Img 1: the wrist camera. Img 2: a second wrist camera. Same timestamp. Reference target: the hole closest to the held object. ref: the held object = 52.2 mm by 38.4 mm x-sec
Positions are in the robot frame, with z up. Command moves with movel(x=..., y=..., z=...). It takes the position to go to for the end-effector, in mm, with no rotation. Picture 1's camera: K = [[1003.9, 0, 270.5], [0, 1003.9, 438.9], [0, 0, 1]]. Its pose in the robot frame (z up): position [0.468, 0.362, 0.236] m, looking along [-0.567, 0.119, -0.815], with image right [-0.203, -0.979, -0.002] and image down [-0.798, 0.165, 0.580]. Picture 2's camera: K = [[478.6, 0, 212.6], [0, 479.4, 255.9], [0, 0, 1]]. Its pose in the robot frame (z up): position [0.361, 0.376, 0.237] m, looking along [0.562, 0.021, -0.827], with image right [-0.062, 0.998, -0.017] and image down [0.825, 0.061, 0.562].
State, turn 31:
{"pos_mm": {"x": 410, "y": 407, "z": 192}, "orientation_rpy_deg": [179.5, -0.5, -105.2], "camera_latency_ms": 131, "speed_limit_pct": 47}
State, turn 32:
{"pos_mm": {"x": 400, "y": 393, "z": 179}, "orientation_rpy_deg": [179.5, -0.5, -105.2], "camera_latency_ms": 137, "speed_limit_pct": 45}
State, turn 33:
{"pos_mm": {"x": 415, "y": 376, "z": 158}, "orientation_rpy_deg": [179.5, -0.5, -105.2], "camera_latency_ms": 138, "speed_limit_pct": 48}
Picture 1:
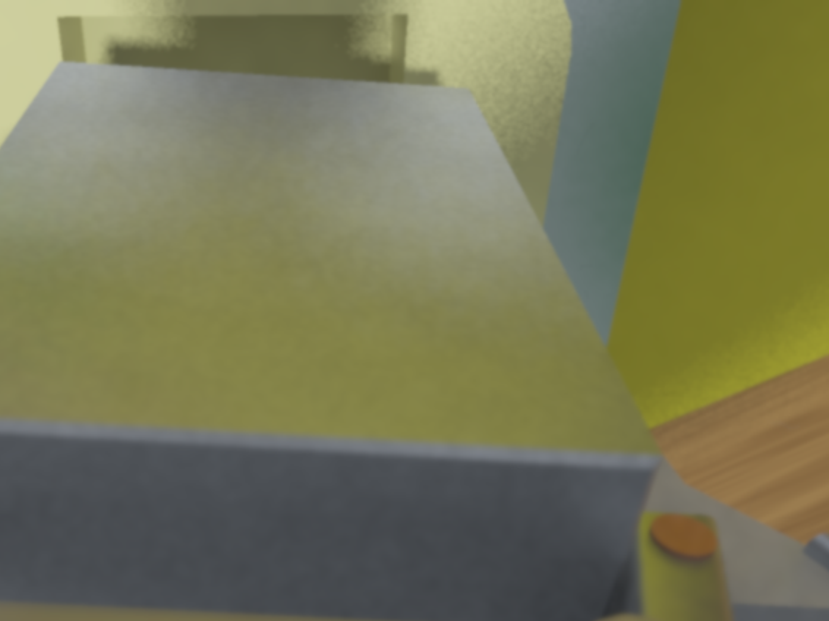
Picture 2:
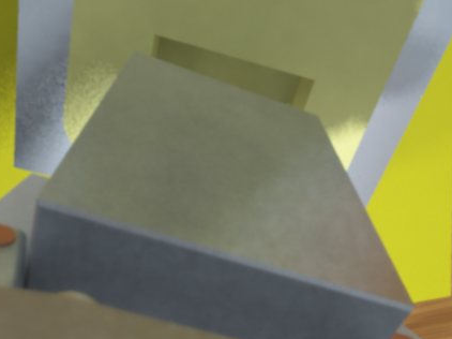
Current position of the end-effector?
{"x": 415, "y": 376, "z": 158}

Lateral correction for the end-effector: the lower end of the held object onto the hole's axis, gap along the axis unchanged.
movel(x=416, y=380, z=158)

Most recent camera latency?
138 ms

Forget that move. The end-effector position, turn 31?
{"x": 410, "y": 407, "z": 192}
